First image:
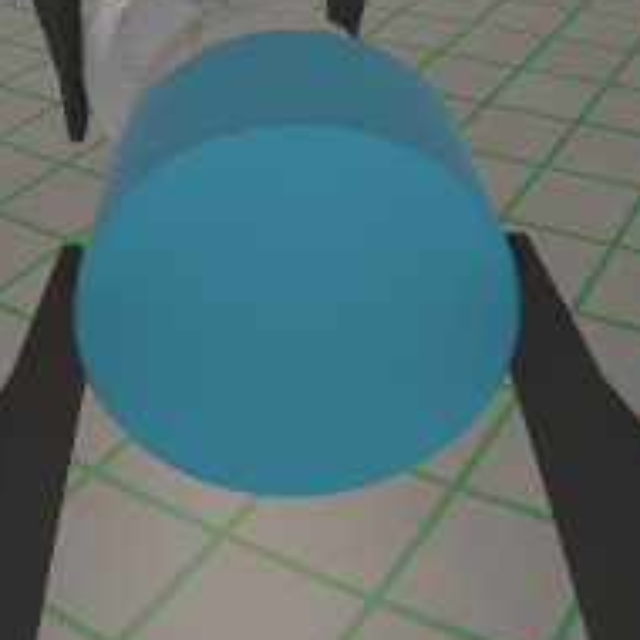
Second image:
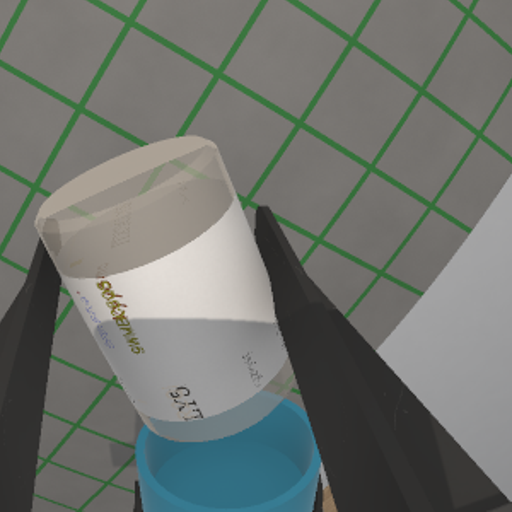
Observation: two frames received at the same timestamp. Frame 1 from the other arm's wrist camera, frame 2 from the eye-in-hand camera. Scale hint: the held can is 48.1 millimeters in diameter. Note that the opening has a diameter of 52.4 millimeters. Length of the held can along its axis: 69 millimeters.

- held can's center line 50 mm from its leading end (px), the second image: [151, 241]
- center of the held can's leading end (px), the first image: [272, 142]

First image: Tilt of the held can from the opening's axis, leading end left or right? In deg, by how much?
right, 19 degrees

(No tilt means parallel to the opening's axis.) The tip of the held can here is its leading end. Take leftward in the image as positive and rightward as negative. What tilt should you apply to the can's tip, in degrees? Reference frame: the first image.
19°
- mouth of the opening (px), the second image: [229, 444]
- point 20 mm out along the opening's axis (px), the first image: [287, 151]
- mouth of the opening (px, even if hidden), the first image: [290, 204]
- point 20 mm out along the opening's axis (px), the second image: [229, 399]
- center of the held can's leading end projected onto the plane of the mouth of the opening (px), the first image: [273, 208]
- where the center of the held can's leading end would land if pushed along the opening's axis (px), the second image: [220, 444]
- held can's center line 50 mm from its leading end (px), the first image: [195, 66]
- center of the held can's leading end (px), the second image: [220, 385]

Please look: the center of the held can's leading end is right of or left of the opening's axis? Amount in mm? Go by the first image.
left, 2.7 mm

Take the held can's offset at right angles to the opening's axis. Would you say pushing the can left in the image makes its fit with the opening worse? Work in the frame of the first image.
Yes

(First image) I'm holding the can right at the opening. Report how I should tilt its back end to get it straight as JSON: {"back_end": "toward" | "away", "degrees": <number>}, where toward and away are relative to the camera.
{"back_end": "toward", "degrees": 3}

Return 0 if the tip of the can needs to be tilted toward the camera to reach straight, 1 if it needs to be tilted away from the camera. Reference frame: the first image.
1
